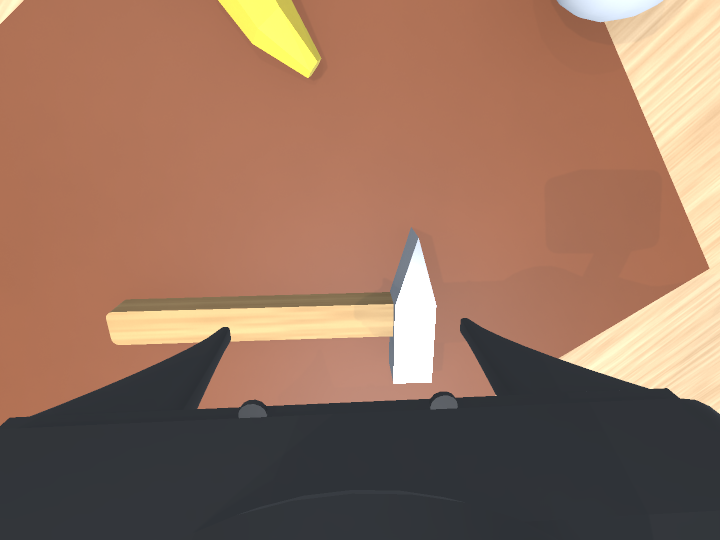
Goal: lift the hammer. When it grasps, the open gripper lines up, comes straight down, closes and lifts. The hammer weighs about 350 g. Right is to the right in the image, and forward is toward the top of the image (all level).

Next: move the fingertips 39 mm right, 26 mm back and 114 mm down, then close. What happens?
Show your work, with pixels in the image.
Open fingertips: (350, 276) and (466, 272)
Their height above the table: 6 mm
Way in: clear.
The fingers overlap it by 18 mm from their tips.
Width at the pads: 16 mm
Once gripped, the pads press on it about 15° from head-on.
Weight: about 350 g
Center of mass: (395, 319), 29 mm horizontally from the middle of where it's gripped
The pads can hold that.
Answer: It's held firmly, and lifts cleanly.

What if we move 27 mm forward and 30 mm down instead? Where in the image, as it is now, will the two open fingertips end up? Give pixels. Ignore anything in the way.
(243, 222) and (443, 216)

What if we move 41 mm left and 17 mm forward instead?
(75, 284) and (323, 276)

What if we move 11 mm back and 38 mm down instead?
(258, 310) and (431, 303)

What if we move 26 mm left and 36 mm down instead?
(185, 288) and (367, 282)
